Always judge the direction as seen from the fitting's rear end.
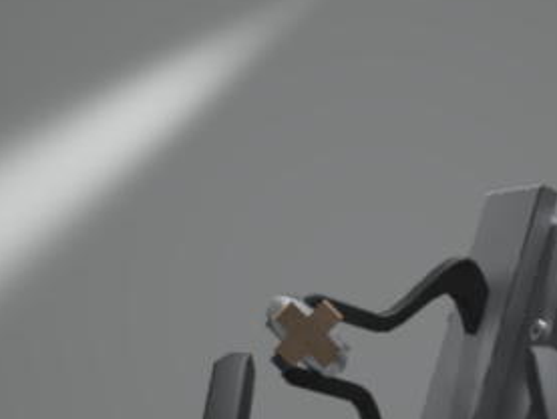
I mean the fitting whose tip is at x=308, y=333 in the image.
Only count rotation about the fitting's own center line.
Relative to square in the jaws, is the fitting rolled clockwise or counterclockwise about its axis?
counterclockwise

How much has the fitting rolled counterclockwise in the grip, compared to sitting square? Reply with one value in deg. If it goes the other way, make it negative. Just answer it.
28
